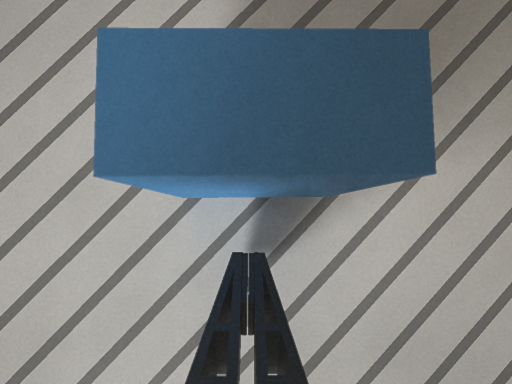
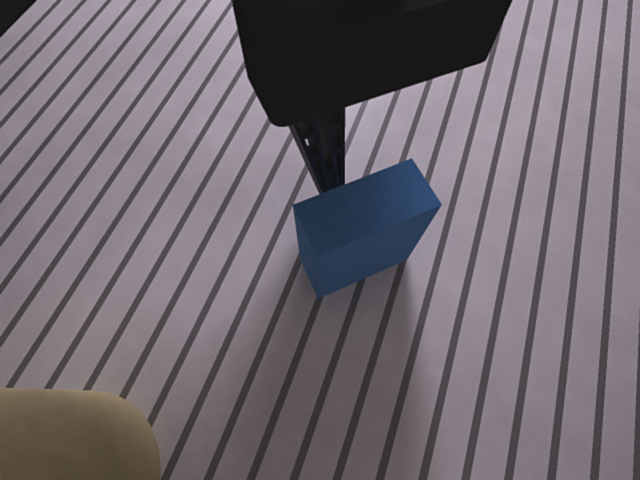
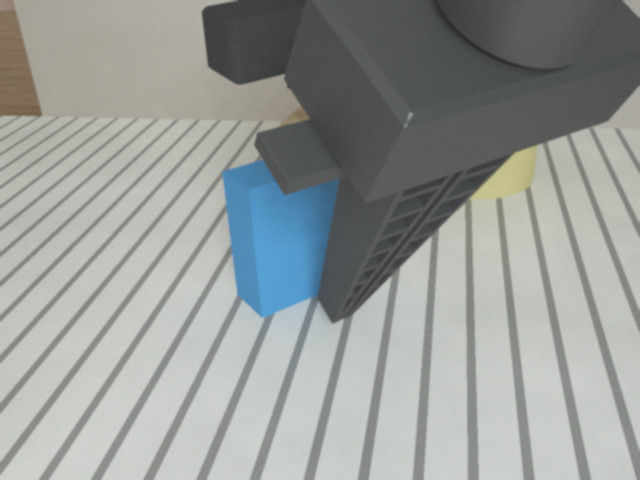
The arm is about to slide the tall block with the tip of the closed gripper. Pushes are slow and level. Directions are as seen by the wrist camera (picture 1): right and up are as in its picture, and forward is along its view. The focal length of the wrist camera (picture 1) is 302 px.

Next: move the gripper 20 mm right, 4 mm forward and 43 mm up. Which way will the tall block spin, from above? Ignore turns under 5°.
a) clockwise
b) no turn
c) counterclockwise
c

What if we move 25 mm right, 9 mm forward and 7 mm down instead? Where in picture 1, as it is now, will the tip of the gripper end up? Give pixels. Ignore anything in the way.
(315, 280)

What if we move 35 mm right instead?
(350, 268)
